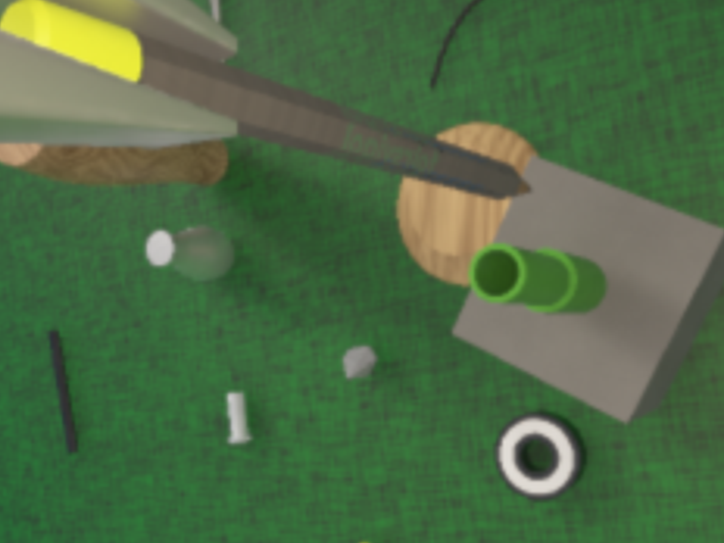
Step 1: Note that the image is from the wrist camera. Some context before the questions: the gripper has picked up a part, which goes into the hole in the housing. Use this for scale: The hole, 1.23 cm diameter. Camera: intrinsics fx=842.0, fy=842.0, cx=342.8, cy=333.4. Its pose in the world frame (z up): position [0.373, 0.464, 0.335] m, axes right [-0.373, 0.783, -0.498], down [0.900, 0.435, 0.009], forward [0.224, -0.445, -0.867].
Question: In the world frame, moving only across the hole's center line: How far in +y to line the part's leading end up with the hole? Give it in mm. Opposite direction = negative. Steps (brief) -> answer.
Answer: Move down in the image ≈ 22.4 mm, along [0.99, 0.12, 0.00]
Move away from the camera ≈ 2.2 mm, along [0.12, -0.99, 0.00]
y: 22.4 × 0.12 + 2.2 × -0.99 = 0.5 mm
Answer: 0.5
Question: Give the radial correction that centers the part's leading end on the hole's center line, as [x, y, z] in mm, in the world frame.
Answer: [22.5, 0.4, 0.0]
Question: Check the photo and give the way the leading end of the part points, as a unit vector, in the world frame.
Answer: [-0.05, 0.06, -1.00]
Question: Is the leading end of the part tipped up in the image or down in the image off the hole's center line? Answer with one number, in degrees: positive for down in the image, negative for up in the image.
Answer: -2
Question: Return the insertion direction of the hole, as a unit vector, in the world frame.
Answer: [0.00, 0.00, -1.00]
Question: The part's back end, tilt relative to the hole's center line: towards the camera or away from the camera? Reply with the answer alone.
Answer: Away
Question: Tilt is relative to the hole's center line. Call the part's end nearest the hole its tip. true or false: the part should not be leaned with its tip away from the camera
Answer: false
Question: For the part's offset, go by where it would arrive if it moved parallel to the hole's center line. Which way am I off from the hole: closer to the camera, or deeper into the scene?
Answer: Closer to the camera.
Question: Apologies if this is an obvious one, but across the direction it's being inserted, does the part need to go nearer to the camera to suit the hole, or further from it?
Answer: further
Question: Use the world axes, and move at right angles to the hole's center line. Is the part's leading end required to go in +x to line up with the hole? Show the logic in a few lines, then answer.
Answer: Move down in the image ≈ 22.4 mm, along [0.99, 0.12, 0.00]
Move away from the camera ≈ 2.2 mm, along [0.12, -0.99, 0.00]
x: 22.4 × 0.99 + 2.2 × 0.12 = 22.4 mm
Answer: Yes
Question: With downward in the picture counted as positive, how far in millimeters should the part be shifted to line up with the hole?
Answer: +22.4 mm
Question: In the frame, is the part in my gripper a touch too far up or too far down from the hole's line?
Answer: up
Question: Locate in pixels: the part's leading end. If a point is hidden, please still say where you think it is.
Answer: (530, 190)
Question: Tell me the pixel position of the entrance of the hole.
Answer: (496, 273)
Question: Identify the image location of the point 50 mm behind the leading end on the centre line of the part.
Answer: (437, 162)
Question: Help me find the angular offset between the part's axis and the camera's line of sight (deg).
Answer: 23 degrees
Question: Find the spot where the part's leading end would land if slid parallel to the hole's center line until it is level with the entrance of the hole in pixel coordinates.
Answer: (531, 191)
